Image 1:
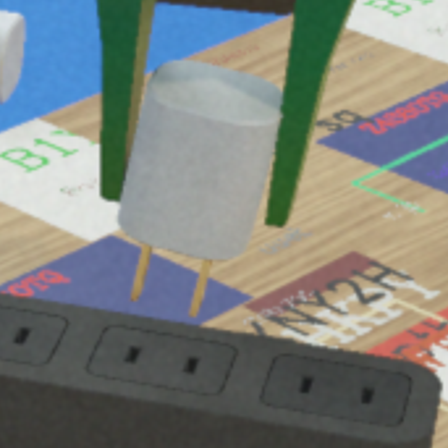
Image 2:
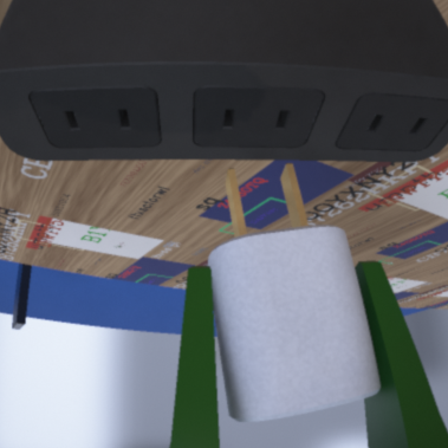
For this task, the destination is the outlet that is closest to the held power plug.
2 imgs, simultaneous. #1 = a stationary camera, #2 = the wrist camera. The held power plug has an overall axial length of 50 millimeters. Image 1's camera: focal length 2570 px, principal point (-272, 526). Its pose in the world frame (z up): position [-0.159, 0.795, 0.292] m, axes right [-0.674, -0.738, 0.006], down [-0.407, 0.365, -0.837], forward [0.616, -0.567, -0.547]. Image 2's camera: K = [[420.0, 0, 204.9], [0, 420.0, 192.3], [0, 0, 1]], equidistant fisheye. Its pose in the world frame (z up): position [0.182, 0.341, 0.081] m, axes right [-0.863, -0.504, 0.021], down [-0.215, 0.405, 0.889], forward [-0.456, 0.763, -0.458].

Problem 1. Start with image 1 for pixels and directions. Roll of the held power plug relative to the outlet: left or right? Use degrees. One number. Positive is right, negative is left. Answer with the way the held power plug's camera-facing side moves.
0
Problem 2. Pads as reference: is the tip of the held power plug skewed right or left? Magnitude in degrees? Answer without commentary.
Left, 6°
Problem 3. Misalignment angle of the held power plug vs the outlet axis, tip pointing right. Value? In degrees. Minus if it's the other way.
-6
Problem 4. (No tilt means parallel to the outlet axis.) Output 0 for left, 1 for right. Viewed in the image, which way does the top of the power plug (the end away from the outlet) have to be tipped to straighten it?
0
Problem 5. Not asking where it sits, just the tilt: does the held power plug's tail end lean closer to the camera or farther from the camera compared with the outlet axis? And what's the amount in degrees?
Closer, 1°
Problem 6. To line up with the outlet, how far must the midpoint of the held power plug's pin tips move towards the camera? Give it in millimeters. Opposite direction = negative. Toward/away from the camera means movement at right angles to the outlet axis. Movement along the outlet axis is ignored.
0
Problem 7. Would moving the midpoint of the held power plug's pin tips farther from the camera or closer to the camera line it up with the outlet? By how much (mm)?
0 mm
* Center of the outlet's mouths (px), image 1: (162, 359)
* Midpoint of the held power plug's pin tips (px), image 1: (165, 303)
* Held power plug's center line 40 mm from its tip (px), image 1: (207, 132)
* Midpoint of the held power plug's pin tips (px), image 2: (258, 172)
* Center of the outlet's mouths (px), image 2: (255, 119)
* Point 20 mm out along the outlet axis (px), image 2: (263, 196)
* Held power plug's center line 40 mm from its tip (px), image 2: (295, 358)
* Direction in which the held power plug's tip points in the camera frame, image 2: [-0.13, -0.88, 0.45]
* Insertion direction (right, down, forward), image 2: [-0.02, -0.89, 0.46]
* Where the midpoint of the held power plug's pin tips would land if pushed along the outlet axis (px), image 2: (253, 121)
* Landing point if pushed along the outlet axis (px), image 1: (158, 360)
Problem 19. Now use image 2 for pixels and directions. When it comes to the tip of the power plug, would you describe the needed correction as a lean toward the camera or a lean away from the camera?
Away
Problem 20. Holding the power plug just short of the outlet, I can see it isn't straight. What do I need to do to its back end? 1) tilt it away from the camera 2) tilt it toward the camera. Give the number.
2
